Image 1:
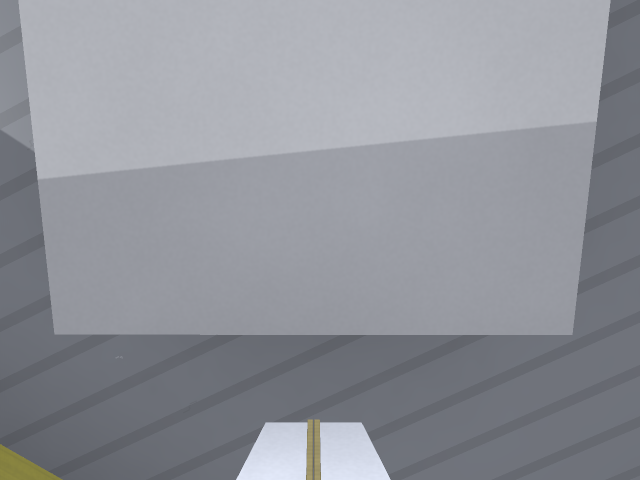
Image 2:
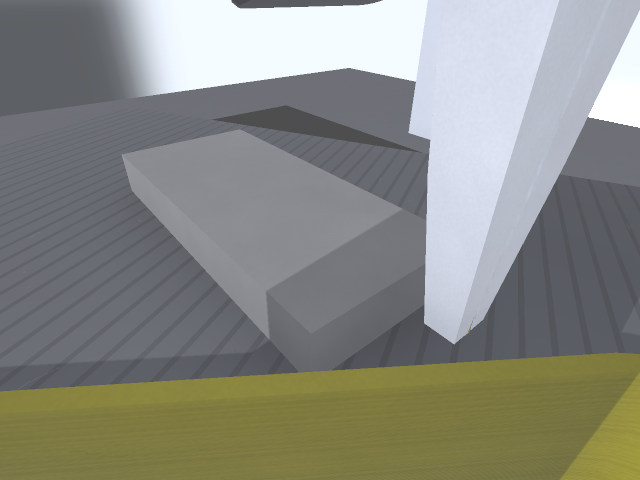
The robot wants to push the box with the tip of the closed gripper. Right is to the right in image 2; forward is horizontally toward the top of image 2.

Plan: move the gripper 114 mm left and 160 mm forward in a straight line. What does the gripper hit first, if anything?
The box
